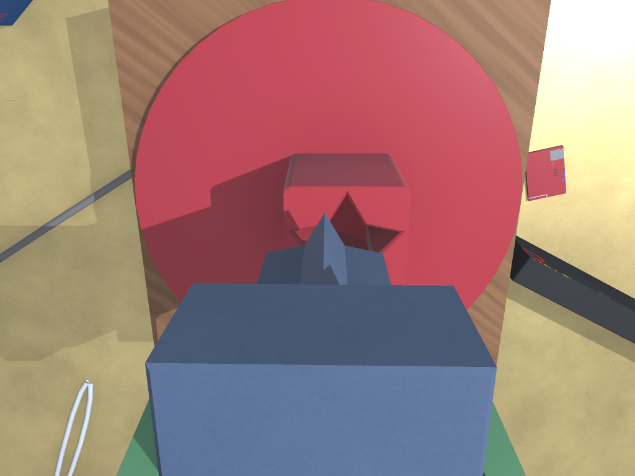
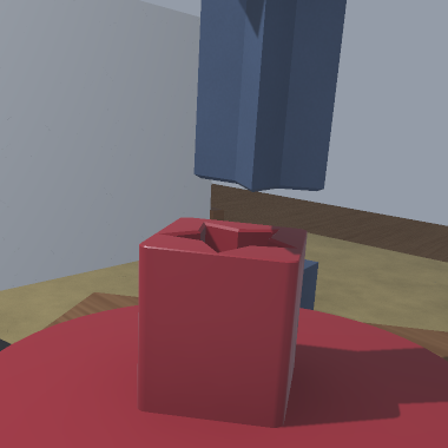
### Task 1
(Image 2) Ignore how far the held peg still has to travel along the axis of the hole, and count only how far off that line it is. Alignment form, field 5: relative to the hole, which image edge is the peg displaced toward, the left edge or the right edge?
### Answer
Right edge
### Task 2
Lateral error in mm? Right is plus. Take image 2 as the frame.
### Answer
9 mm
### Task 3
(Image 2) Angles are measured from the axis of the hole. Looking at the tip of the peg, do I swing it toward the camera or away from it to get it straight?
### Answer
Toward
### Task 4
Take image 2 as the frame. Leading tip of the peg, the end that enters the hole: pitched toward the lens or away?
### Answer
Away
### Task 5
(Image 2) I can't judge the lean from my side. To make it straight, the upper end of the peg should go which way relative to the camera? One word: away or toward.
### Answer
away
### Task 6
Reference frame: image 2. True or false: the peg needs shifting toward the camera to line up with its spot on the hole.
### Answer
False
